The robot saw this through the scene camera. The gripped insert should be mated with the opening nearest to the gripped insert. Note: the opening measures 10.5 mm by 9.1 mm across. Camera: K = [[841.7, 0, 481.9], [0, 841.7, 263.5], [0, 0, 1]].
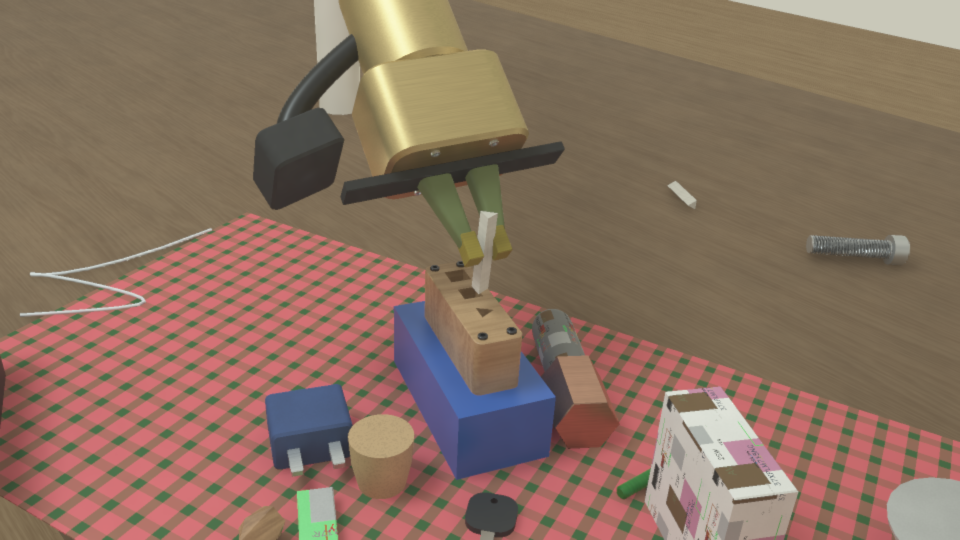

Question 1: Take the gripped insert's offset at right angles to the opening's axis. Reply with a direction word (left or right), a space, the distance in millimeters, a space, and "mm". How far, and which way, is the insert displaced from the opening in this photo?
left 3.1 mm

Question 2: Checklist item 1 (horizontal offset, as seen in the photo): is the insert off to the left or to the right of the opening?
Left

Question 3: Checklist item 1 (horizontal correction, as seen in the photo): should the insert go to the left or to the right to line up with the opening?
Right

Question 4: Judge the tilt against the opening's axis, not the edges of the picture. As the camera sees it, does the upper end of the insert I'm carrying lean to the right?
Yes
